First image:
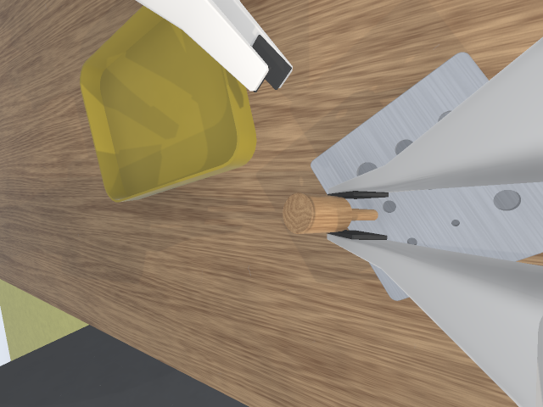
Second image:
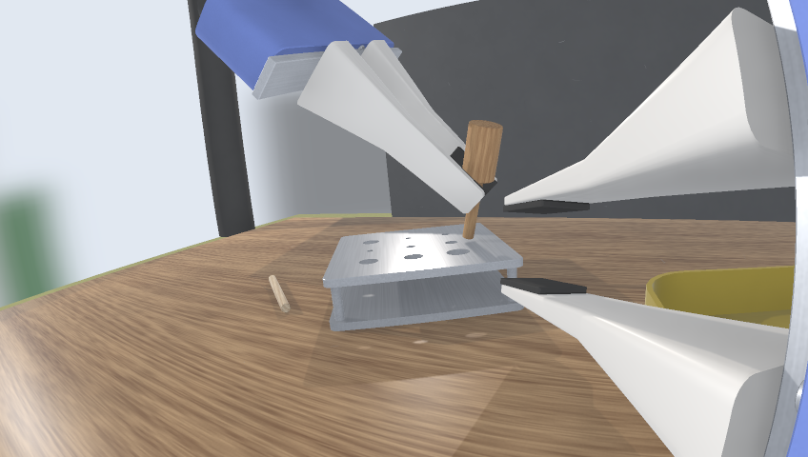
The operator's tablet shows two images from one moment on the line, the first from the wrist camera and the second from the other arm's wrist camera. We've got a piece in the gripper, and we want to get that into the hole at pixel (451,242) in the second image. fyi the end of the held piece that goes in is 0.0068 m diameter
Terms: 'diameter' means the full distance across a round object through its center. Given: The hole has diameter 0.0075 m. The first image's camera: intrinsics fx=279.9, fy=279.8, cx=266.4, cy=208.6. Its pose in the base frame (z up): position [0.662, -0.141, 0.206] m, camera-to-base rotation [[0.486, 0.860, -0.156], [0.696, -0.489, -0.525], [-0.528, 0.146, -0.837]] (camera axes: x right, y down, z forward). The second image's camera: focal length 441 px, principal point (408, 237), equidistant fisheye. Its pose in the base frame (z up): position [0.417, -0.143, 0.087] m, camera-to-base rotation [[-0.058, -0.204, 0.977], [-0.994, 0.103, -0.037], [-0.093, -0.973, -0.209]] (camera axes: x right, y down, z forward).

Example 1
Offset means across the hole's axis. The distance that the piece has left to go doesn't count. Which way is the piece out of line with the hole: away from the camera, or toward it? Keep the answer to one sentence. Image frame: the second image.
It is out of line away from the camera.
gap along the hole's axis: 2 mm
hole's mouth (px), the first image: (389, 206)
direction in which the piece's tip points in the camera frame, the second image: [-0.09, 0.88, 0.47]
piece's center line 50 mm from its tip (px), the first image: (322, 213)
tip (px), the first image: (372, 215)
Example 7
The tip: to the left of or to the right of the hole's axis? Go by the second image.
right
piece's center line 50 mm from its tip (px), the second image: (481, 156)
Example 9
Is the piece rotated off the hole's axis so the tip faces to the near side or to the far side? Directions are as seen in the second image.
far side
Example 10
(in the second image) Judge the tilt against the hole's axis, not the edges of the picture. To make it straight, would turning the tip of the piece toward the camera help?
Yes
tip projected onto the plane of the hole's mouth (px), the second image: (468, 240)
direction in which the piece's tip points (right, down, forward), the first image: [0.75, 0.03, 0.66]
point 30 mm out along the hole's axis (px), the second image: (447, 192)
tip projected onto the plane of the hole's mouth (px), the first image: (373, 214)
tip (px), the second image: (468, 236)
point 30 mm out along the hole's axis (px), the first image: (379, 214)
